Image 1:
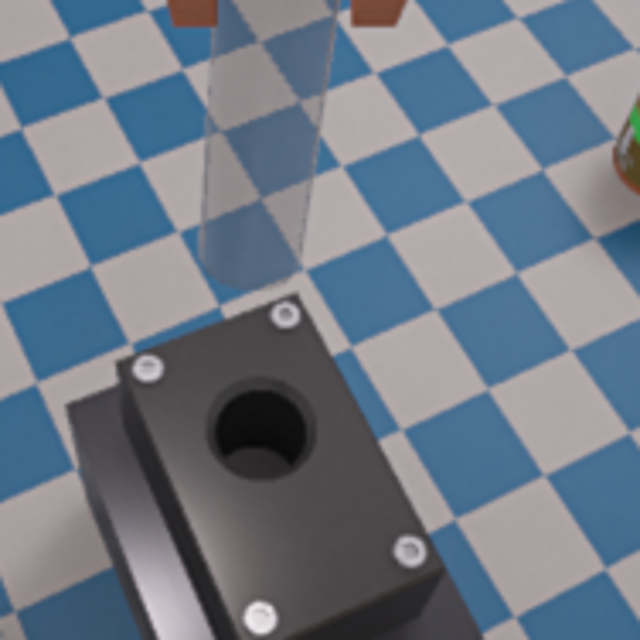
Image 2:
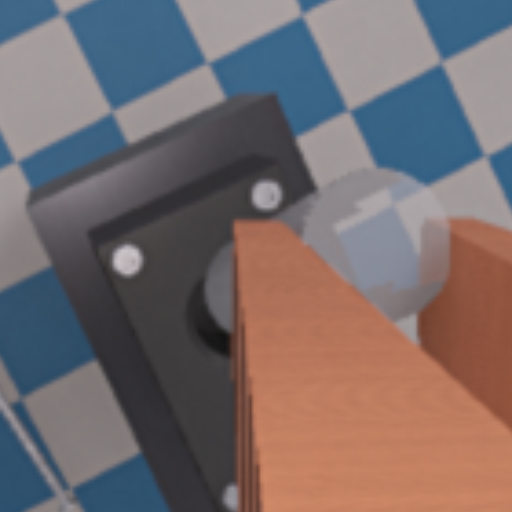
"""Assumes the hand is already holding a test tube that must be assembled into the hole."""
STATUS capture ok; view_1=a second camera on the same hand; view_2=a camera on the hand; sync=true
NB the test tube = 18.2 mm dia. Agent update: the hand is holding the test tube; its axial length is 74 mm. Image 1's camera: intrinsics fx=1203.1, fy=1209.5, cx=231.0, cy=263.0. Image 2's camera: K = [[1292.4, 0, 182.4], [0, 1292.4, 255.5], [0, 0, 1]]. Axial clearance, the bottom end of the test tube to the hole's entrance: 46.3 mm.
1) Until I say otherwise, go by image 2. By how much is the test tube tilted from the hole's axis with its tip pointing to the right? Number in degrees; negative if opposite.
-2
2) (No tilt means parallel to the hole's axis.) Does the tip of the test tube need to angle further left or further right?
Further right
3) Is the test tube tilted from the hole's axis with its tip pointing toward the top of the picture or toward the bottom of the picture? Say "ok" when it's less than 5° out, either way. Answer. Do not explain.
down
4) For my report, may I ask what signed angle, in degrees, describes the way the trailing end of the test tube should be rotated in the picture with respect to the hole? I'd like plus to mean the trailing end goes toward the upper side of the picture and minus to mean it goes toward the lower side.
-12°
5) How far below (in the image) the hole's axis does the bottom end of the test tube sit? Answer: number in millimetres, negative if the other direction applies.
-12
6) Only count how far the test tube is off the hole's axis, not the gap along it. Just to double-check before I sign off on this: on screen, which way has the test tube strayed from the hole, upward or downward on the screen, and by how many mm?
Upward, 12 mm
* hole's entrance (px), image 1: (261, 427)
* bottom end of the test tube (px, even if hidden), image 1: (249, 256)
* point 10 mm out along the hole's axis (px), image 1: (263, 407)
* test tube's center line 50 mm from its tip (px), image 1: (274, 20)
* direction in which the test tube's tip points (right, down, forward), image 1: [-0.06, 0.68, 0.73]
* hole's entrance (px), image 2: (239, 315)
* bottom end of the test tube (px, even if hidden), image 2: (256, 288)
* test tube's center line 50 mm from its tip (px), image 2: (327, 263)
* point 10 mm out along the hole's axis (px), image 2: (247, 323)
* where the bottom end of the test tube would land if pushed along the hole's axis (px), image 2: (220, 257)
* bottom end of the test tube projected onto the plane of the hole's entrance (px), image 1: (241, 372)
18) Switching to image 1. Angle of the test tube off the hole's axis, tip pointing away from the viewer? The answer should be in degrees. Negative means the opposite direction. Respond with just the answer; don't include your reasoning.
-12
